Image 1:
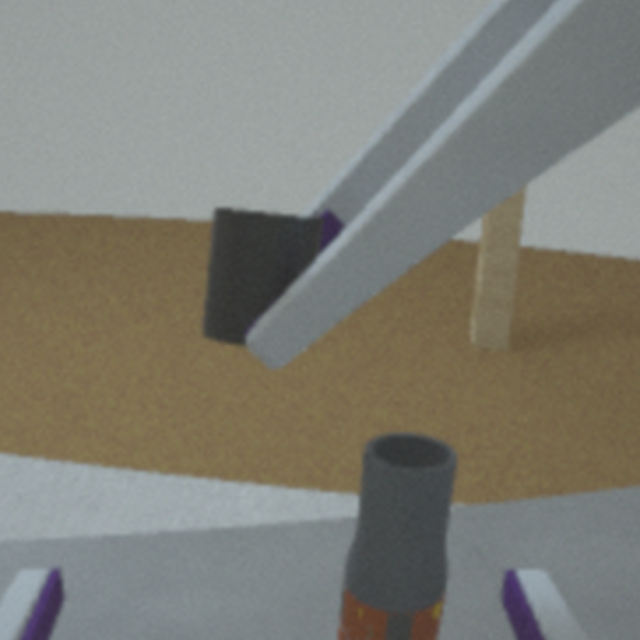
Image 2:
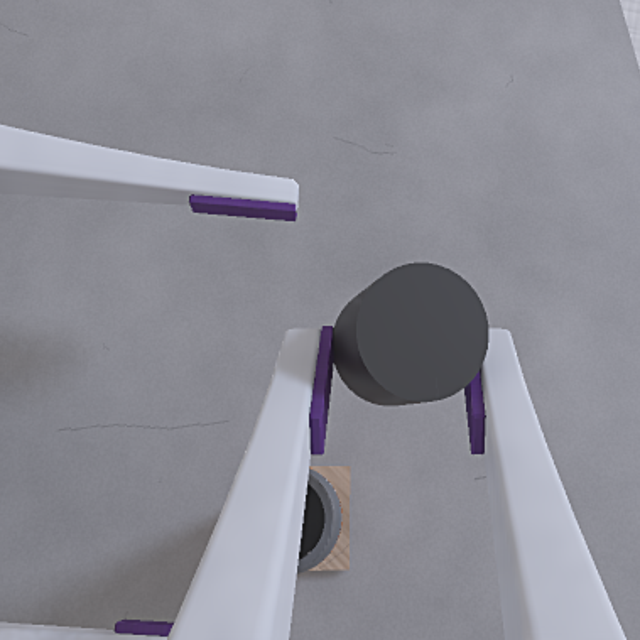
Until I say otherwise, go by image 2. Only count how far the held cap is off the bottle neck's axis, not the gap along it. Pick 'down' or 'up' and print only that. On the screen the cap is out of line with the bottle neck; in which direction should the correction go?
down

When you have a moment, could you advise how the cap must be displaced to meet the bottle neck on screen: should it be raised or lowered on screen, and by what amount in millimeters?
Lowered, 30 mm

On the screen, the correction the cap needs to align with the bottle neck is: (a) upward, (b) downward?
(b) downward

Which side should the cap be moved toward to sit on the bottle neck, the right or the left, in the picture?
left

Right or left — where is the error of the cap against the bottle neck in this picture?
Right

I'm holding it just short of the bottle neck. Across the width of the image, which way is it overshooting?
To the right.

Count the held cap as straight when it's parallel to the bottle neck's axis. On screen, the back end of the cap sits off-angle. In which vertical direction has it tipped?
Down

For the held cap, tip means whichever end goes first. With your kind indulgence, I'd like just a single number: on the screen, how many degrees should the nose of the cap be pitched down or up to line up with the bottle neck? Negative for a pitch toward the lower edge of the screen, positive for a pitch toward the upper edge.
-4°

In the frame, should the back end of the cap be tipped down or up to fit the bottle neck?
up

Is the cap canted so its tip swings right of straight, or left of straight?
Left

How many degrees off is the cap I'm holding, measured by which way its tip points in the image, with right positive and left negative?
-9°

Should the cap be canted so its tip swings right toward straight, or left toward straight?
Right
